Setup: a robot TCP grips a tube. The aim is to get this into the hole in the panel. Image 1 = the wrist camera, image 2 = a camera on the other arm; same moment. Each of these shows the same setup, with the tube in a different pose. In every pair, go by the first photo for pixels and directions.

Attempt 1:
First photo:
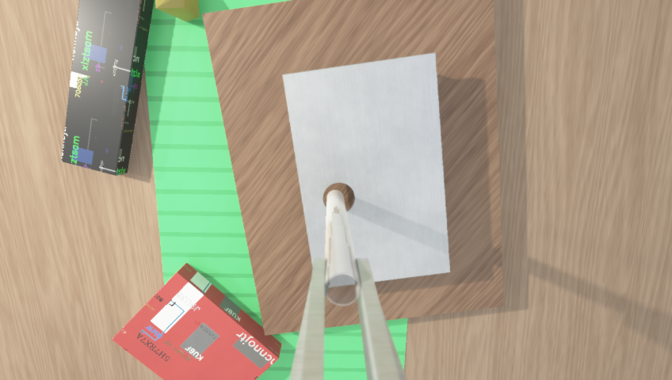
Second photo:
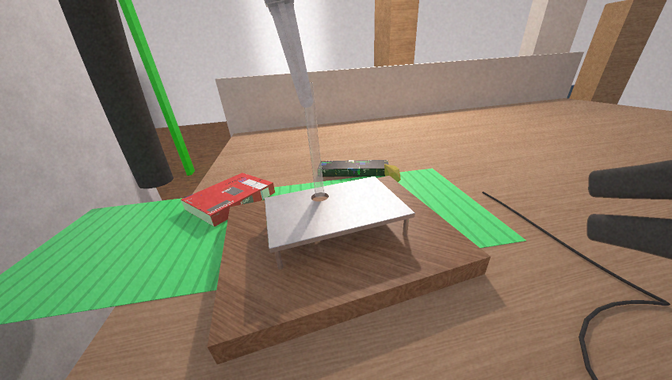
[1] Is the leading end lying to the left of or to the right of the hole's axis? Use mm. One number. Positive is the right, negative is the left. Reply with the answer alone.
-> -2.5

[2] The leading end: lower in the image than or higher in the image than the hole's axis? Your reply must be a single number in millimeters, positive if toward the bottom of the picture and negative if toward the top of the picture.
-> -0.3

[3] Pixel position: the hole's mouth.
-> (339, 198)

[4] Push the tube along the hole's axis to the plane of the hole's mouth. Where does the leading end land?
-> (335, 197)

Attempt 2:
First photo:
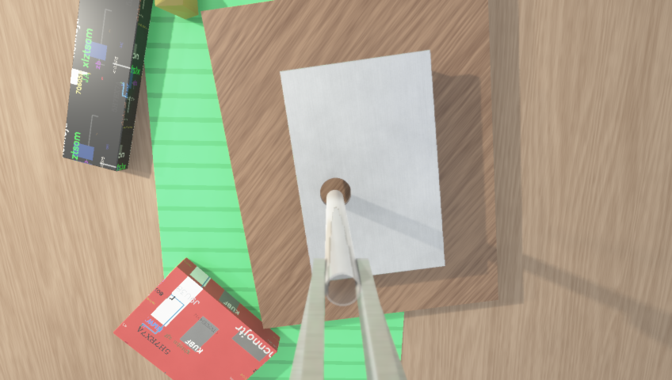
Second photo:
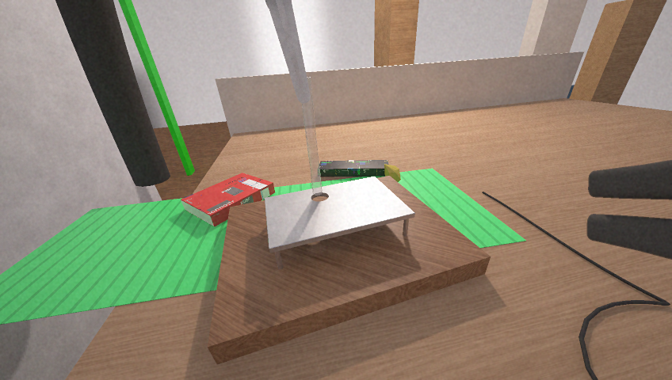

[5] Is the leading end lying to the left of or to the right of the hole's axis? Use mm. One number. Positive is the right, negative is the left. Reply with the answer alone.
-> -0.6

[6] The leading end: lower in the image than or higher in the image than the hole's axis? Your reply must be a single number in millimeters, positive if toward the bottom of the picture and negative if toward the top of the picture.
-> 2.1

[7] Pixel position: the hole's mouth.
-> (335, 193)

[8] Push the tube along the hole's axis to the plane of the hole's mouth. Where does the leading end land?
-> (334, 196)
